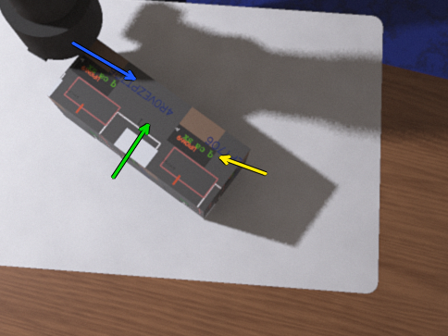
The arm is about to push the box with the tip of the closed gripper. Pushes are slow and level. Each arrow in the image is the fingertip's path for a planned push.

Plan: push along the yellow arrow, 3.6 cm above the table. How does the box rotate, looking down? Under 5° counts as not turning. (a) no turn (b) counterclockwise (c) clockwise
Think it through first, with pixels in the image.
The push goes from [265, 173] to [221, 157].
In the image, it goes mostly left.
The center of mass is at [151, 131].
The push's line passes through the center of mass.
Pushing left, through the center of mass, slides it with almost no turn.
Answer: a
